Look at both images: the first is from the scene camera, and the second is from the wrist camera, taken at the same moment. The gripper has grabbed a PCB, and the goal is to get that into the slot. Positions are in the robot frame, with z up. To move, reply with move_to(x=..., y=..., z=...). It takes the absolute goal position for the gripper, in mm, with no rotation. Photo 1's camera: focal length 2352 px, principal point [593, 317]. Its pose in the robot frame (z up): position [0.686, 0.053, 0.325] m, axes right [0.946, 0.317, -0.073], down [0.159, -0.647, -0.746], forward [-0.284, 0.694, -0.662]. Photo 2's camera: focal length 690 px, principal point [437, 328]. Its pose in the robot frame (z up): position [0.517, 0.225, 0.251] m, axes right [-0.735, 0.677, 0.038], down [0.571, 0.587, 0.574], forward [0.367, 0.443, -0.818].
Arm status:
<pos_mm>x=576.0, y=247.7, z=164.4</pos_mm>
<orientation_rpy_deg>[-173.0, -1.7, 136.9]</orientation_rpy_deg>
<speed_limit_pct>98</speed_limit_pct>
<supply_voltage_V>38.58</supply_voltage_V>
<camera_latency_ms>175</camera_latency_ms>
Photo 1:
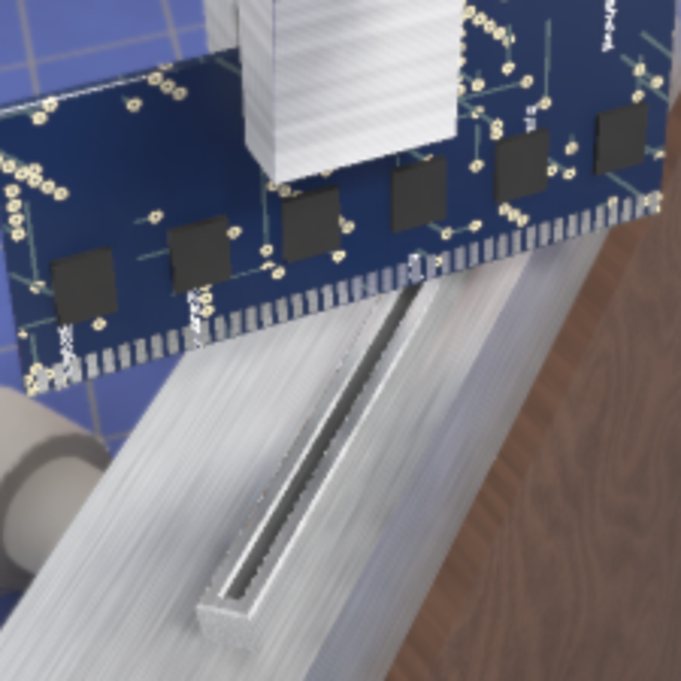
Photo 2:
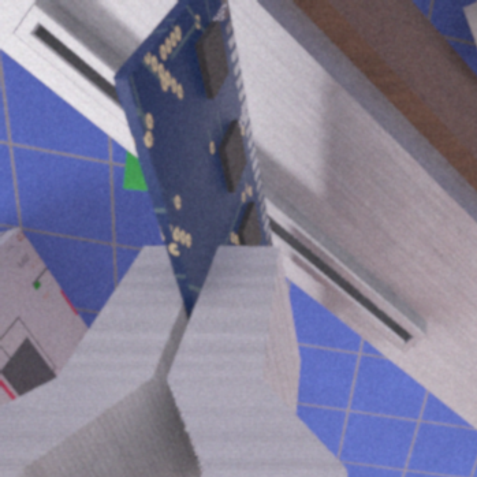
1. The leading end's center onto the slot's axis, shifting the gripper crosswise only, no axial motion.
move_to(x=578.7, y=245.1, z=164.4)
